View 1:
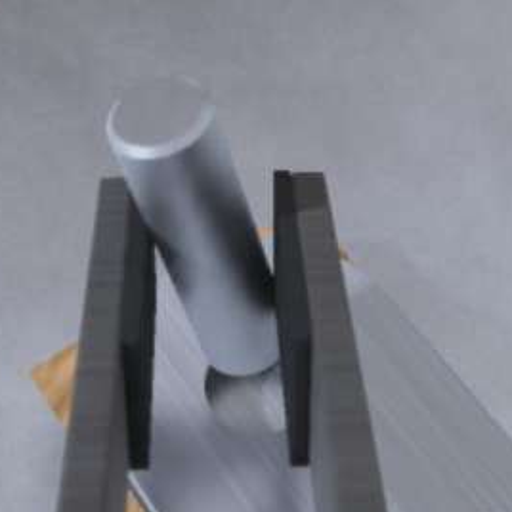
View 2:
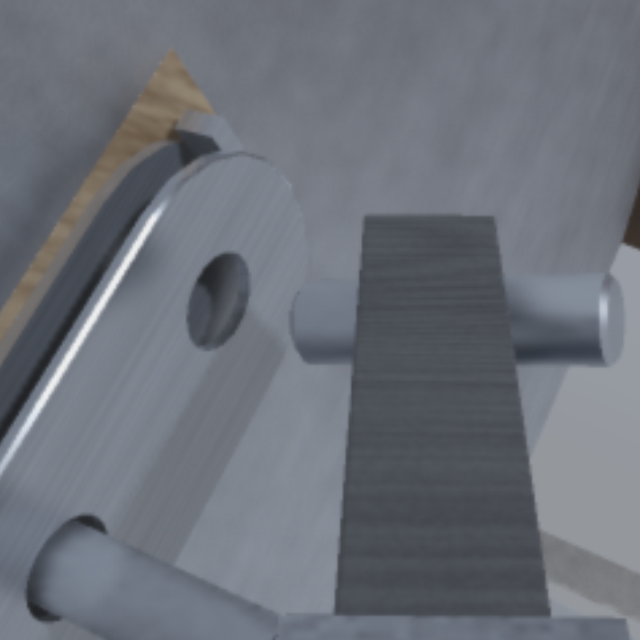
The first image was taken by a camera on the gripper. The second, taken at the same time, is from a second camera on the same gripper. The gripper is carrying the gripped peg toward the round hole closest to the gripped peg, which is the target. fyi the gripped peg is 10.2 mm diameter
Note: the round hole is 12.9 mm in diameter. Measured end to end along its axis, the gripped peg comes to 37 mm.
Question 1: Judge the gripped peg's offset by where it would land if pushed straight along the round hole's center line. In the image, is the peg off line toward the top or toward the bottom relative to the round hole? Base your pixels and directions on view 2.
Toward the top

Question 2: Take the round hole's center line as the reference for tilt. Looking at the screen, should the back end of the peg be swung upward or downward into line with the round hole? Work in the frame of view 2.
downward

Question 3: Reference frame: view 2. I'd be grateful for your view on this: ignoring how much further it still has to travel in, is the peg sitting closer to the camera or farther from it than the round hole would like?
closer

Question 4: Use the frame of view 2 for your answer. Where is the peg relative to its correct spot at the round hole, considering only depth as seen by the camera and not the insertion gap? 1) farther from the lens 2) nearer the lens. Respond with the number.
2
